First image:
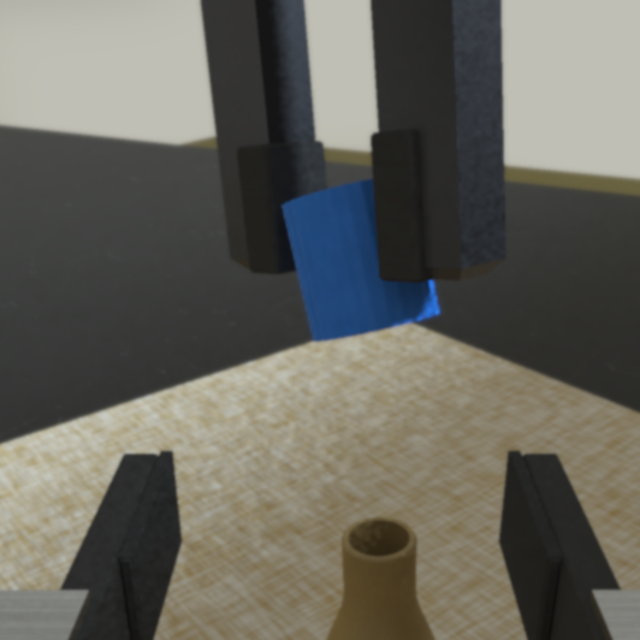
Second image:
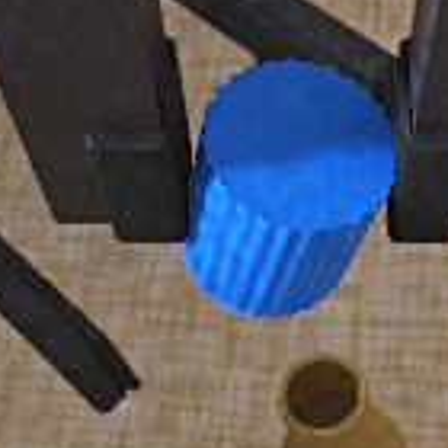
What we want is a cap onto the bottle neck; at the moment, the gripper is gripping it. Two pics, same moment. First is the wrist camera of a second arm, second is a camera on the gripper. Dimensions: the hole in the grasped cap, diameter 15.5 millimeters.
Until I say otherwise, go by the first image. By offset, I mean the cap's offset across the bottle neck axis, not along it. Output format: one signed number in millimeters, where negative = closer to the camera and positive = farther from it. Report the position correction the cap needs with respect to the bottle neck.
2
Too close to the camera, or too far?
Too close.
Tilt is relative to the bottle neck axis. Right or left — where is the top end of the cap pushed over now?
It is pushed over to the left.
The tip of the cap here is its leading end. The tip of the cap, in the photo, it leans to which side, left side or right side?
right
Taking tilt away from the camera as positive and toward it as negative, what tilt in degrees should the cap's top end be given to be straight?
-18°
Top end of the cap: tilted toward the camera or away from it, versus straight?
Away
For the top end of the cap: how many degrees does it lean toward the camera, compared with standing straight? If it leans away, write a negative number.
-18°
